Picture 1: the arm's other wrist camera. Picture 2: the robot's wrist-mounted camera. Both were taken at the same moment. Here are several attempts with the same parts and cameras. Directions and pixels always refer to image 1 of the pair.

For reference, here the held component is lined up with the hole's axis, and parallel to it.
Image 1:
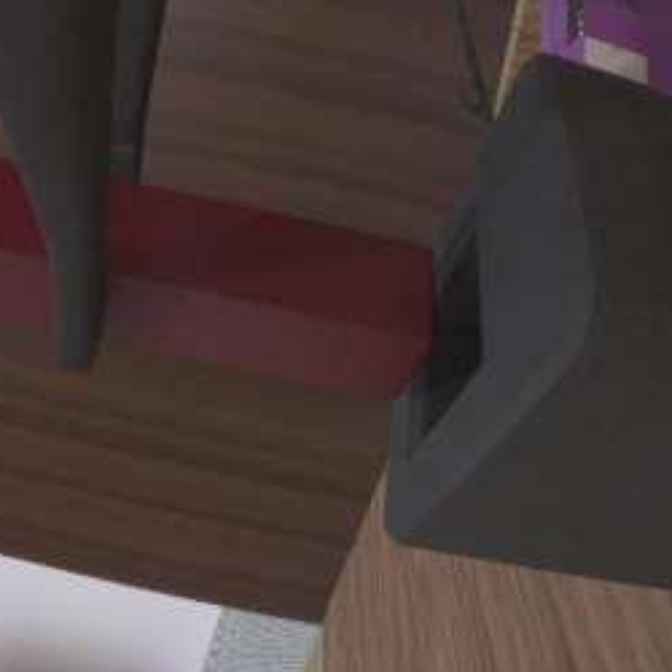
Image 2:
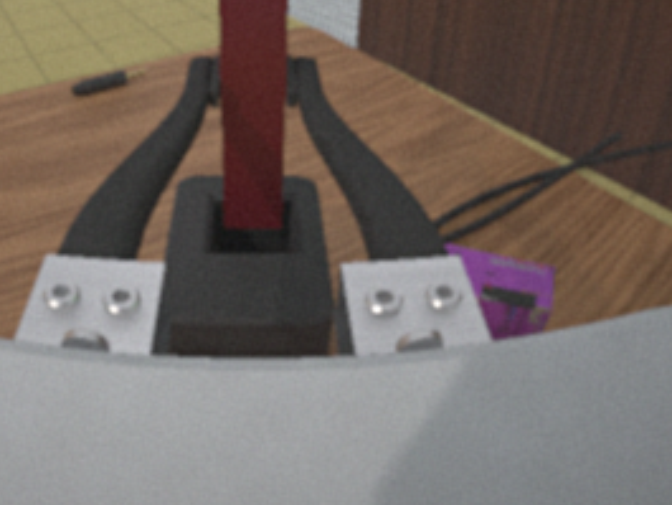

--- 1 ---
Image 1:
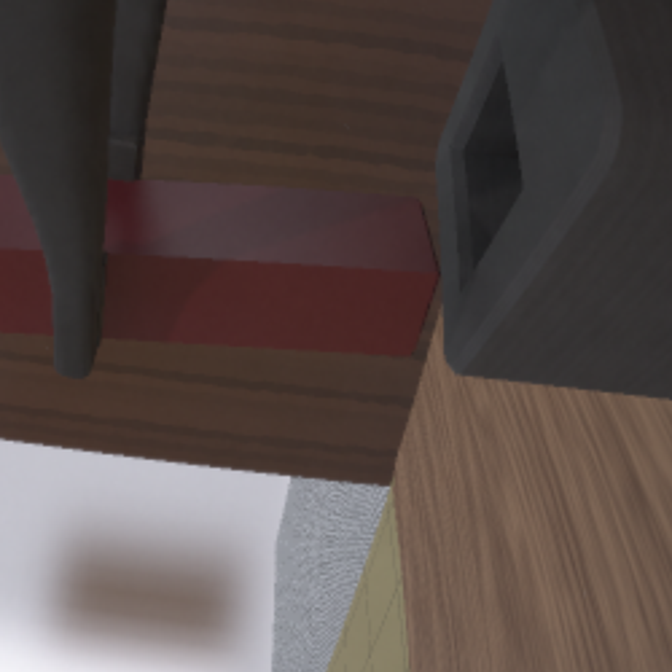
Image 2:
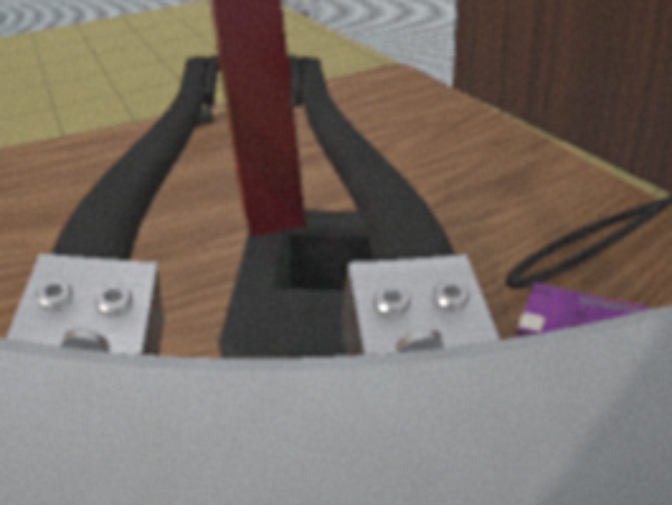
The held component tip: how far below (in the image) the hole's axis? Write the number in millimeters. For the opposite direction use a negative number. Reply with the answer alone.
16
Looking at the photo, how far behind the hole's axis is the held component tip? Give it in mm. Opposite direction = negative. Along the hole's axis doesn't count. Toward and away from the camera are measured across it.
-3
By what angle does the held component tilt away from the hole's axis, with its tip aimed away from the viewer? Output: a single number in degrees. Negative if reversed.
2.2
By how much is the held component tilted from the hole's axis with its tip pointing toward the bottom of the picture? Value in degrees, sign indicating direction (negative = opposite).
-2.8
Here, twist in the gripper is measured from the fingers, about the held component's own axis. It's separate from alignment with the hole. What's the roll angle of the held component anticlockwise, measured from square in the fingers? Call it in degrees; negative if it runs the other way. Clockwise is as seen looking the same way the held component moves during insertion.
9.6

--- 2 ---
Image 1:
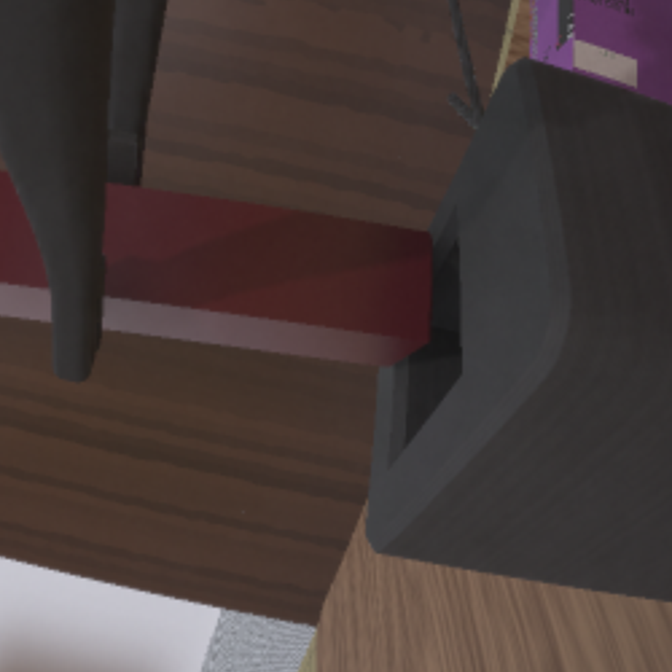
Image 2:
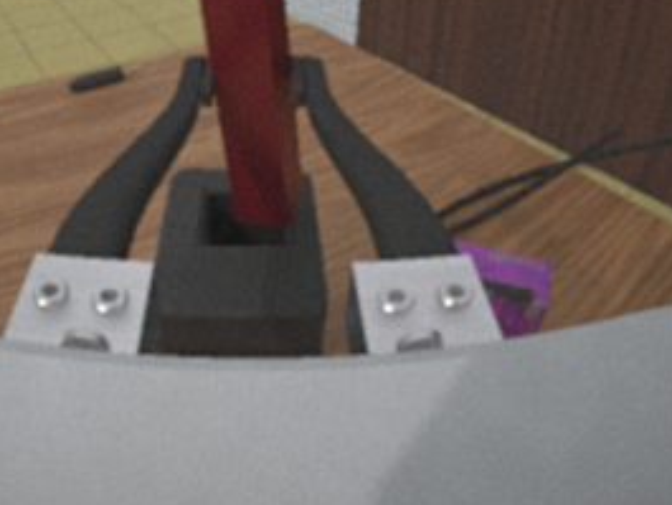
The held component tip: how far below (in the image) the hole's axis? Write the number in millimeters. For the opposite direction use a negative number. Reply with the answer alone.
-5
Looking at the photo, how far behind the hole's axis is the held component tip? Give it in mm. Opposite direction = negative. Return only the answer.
5
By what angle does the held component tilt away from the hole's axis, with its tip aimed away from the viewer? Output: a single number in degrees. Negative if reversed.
5.4
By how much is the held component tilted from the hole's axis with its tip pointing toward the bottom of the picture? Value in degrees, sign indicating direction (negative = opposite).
-4.0
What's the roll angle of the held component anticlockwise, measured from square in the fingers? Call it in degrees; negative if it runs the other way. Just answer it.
-17.9

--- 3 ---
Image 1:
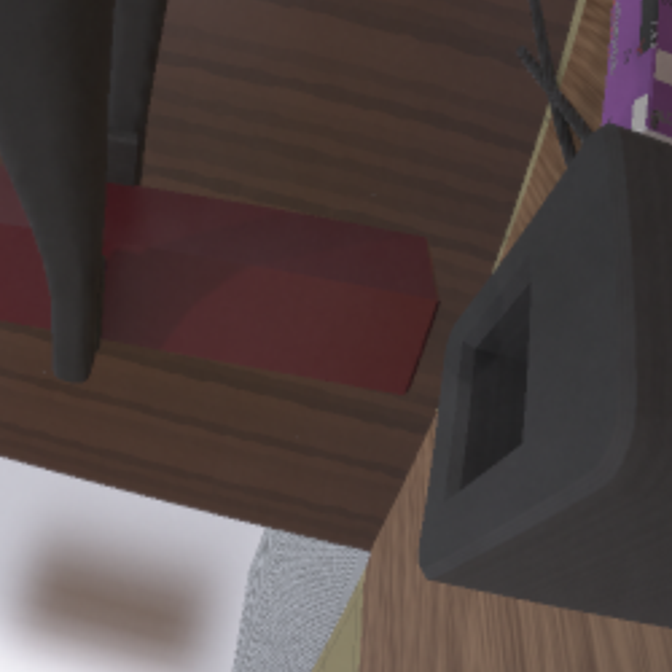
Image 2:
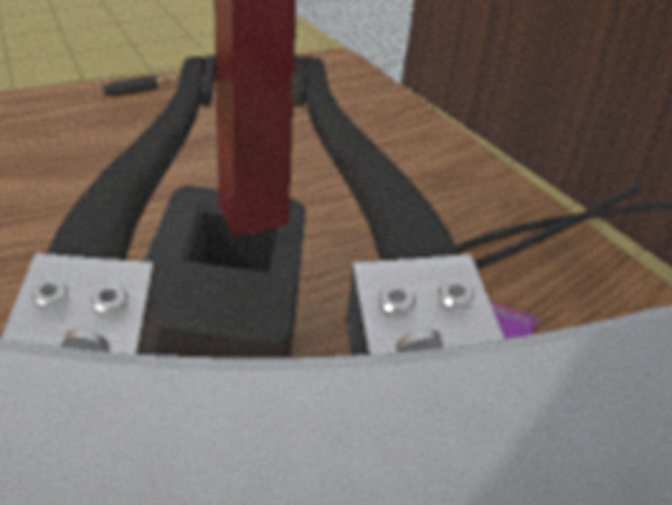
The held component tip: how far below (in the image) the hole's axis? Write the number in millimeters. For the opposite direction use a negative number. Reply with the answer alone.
-7
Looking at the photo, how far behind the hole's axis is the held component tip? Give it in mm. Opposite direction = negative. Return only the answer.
-1
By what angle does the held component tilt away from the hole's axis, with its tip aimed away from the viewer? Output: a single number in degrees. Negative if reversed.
-0.4
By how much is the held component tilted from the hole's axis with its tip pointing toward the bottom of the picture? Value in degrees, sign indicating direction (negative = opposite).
-3.5
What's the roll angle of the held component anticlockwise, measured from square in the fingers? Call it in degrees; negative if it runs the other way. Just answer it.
19.2

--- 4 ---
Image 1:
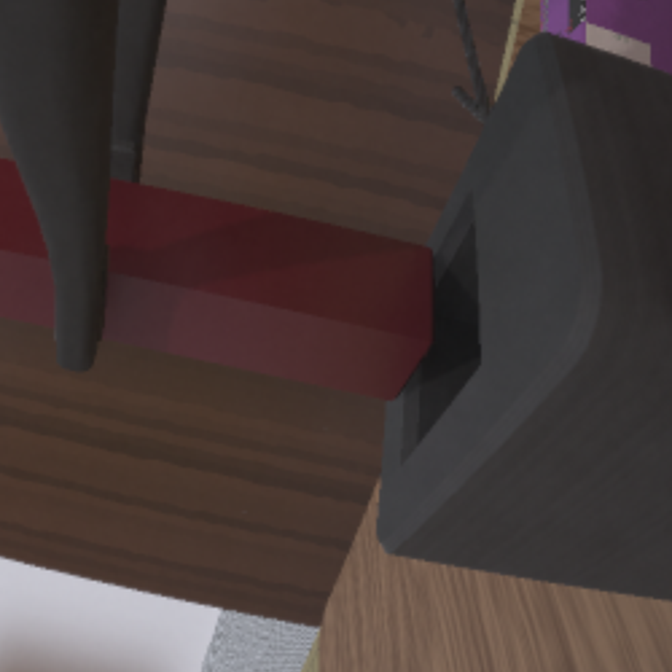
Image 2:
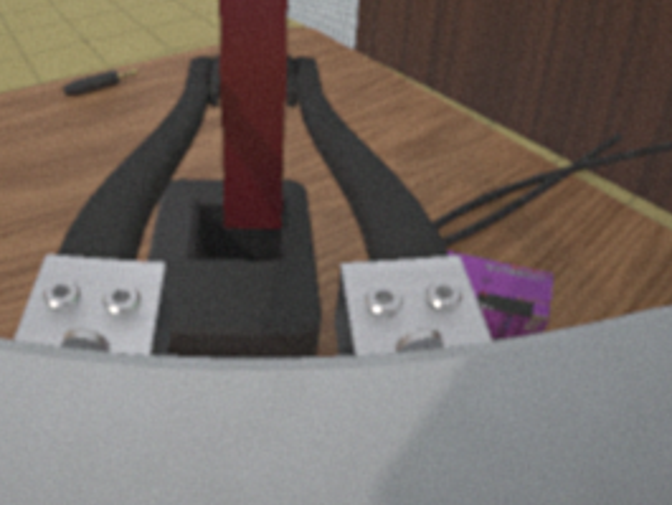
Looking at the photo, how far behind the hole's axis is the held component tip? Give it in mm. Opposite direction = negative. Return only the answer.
6
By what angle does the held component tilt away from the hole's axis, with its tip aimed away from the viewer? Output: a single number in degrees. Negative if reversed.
0.0
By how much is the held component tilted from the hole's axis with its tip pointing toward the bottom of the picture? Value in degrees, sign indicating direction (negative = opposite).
0.0
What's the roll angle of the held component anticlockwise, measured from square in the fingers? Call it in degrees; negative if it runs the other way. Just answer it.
0.0
